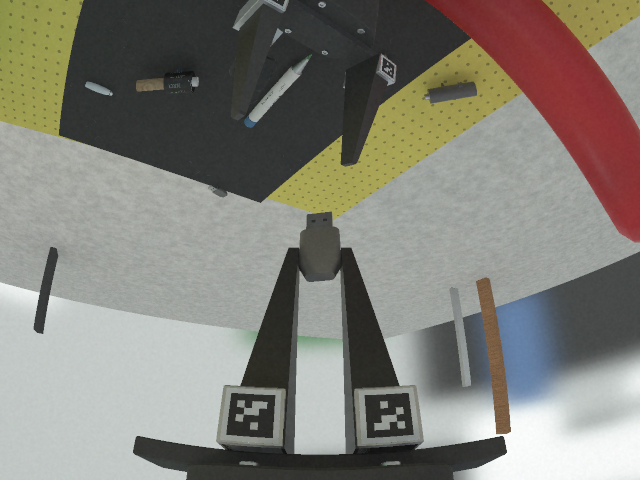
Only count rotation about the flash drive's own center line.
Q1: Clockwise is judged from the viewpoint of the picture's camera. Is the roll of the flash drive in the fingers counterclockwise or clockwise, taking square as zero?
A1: Counterclockwise

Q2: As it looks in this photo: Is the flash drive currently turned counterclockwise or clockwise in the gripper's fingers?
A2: Counterclockwise

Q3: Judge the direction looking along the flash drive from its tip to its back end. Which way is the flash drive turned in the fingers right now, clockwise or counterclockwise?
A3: Clockwise

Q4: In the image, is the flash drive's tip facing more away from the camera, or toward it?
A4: Away
